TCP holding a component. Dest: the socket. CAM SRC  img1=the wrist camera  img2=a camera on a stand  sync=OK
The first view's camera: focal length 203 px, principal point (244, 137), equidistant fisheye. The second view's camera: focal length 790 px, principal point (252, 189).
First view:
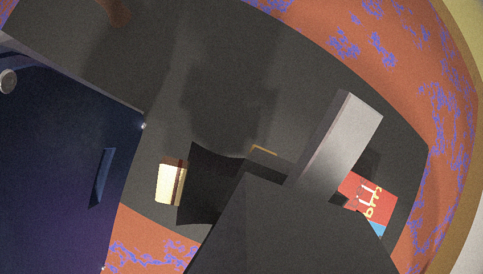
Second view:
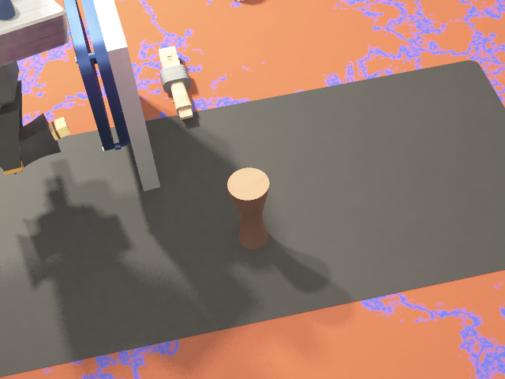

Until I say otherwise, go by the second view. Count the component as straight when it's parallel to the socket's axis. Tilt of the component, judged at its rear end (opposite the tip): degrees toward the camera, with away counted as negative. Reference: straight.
2.0°
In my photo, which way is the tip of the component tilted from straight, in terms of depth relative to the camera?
Away from the camera
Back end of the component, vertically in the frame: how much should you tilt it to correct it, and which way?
12.1°, up
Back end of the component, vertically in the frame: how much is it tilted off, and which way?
12.1°, down
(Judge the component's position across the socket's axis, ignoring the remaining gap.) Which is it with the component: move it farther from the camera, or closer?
Move it closer to the camera, 5.6 mm.
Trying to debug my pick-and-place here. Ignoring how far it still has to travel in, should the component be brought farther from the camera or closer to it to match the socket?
Closer
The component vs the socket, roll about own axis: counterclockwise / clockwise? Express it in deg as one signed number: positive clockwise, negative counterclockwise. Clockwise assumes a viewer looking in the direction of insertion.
-25.7
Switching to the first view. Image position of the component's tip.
(158, 179)
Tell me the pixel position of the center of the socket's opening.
(101, 178)
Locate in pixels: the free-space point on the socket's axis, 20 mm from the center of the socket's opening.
(141, 199)
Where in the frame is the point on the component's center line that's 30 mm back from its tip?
(219, 191)
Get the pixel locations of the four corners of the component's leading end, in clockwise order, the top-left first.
(162, 156), (157, 191), (155, 200), (159, 164)
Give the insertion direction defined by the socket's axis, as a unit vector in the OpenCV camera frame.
[-0.91, -0.39, -0.15]
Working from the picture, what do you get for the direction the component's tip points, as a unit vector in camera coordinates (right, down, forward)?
[-0.93, -0.23, -0.29]
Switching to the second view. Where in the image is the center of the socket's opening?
(89, 96)
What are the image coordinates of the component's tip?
(67, 124)
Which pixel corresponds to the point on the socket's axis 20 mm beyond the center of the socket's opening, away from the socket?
(62, 102)
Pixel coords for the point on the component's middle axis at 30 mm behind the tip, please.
(29, 143)
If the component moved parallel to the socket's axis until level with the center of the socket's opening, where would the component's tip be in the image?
(95, 117)
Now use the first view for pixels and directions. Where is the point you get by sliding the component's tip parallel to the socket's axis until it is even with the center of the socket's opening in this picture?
(120, 160)
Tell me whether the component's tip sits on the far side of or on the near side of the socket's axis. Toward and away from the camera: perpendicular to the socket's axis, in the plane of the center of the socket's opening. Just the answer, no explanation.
Far side
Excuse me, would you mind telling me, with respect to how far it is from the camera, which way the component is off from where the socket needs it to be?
Too far from the camera
